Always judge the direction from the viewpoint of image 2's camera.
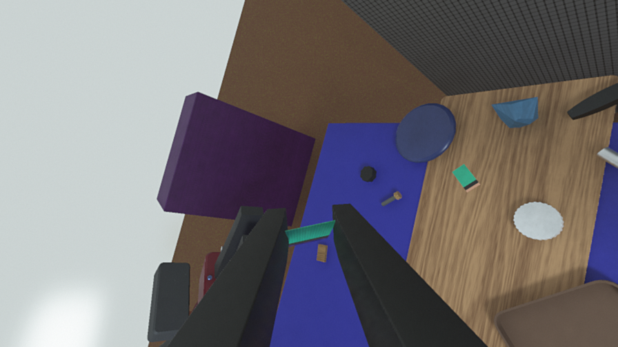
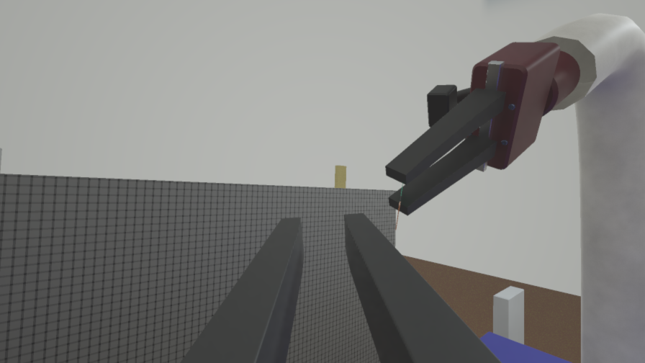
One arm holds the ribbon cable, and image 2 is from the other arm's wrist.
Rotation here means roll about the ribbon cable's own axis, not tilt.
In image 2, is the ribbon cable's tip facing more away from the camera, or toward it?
Toward
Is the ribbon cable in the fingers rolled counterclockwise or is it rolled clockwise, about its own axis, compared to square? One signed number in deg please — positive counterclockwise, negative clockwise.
-9
